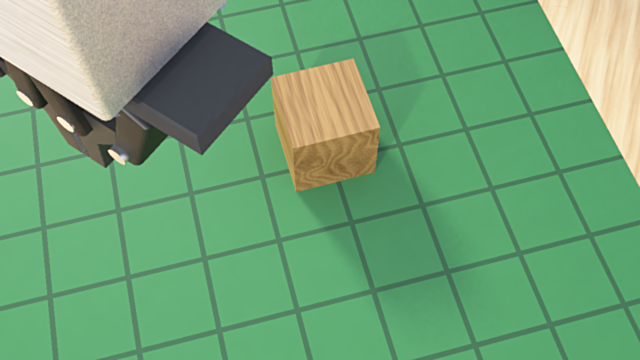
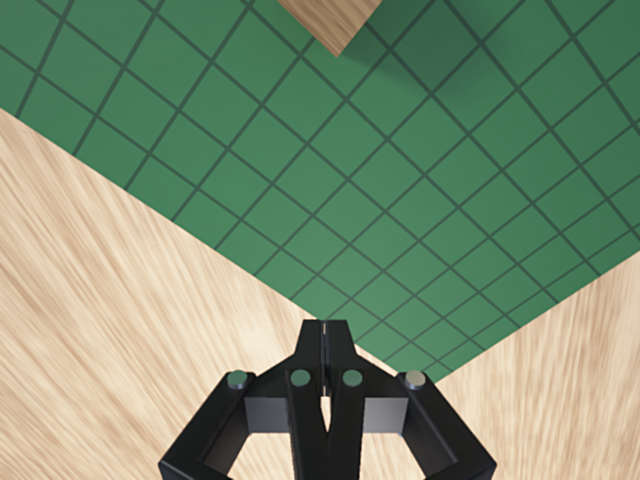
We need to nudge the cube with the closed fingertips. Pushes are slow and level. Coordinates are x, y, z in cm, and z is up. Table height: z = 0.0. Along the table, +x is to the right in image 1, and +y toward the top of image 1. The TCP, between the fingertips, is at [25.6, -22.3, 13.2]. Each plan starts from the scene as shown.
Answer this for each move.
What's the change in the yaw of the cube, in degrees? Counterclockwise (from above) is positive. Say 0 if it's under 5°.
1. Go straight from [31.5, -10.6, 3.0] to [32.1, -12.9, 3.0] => -24
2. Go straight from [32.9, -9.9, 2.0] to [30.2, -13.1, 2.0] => 15
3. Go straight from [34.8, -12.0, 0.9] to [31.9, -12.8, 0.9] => 35
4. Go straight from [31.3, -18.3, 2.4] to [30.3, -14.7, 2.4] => -50
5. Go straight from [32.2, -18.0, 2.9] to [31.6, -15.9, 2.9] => 0
